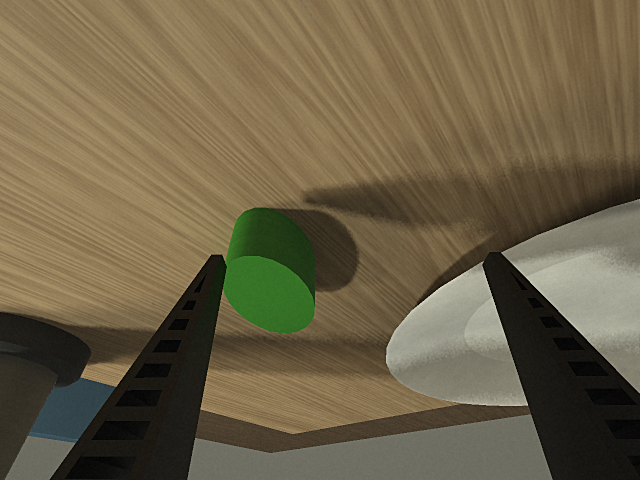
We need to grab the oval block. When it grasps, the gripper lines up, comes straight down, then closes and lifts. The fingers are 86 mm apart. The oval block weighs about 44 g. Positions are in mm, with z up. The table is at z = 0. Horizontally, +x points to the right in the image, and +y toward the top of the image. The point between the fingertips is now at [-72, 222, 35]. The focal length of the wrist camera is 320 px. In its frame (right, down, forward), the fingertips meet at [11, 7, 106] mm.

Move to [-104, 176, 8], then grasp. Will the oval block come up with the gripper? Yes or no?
Yes

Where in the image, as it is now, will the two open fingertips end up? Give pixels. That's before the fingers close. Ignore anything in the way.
[191, 275] and [364, 274]
